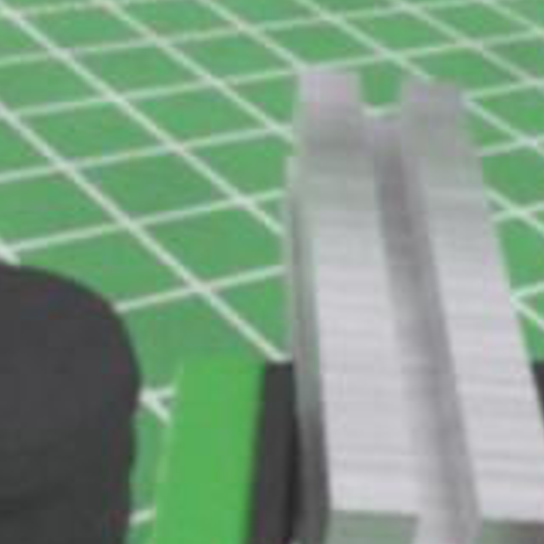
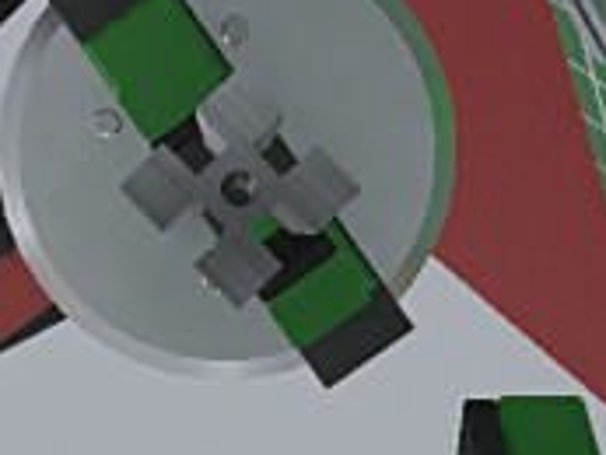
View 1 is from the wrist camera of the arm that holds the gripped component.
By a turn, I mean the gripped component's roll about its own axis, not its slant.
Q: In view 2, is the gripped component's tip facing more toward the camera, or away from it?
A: Toward
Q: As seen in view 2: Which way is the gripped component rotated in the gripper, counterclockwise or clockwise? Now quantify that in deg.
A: 9° counterclockwise
